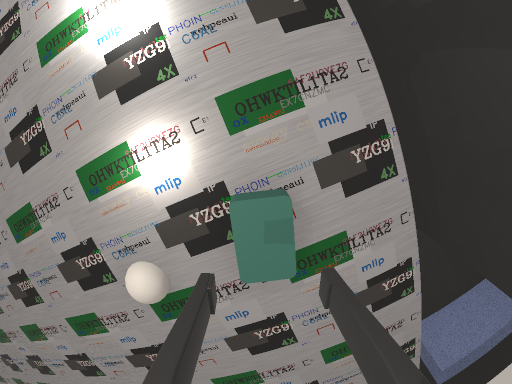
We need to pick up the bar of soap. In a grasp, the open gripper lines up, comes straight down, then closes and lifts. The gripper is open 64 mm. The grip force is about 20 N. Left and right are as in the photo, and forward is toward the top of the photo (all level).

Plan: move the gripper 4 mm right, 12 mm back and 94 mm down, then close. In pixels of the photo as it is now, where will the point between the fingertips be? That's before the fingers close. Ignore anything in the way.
(264, 238)

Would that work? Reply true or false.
true
